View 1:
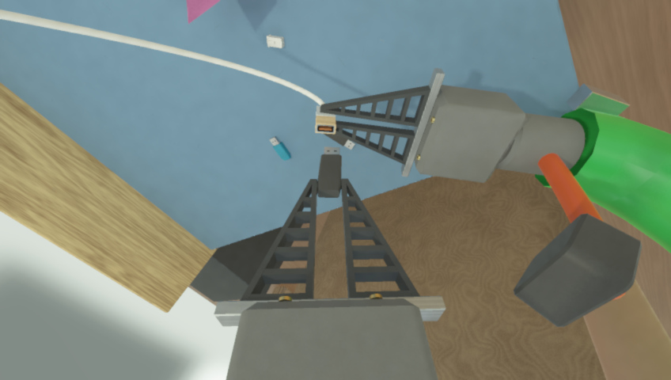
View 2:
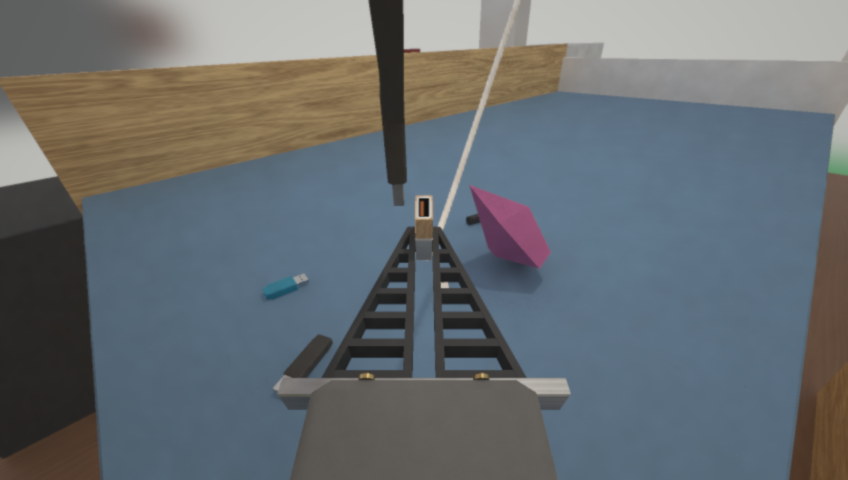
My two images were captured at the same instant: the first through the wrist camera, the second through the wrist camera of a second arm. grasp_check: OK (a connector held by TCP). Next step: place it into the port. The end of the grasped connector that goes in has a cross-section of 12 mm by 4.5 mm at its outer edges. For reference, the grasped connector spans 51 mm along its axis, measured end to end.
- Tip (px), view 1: (332, 149)
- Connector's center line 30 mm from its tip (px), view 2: (394, 131)
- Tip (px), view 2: (398, 197)
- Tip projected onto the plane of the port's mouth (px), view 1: (331, 141)
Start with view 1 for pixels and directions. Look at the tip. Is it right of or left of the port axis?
Right
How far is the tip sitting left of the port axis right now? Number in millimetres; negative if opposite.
-4.9
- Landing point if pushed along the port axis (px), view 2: (400, 216)
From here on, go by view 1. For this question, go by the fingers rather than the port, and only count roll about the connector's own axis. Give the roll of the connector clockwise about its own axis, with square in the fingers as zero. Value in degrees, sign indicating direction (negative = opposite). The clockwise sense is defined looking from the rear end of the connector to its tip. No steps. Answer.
0
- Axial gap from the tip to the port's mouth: 11.7 mm
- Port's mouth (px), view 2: (423, 207)
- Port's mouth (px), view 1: (325, 128)
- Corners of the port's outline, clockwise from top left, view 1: (317, 125), (333, 126), (333, 132), (317, 131)
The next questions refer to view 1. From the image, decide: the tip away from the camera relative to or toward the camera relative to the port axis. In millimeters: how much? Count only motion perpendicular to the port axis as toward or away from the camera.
Away, 11.3 mm
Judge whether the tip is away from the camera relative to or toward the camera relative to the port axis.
Away
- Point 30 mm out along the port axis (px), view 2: (423, 152)
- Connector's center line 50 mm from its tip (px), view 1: (328, 193)
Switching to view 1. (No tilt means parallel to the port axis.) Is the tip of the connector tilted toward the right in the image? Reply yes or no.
yes
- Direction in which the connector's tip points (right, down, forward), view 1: [0.04, -0.67, 0.74]
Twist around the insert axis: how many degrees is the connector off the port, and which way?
5°, counterclockwise
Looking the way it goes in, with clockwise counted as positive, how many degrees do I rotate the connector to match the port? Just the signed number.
+5
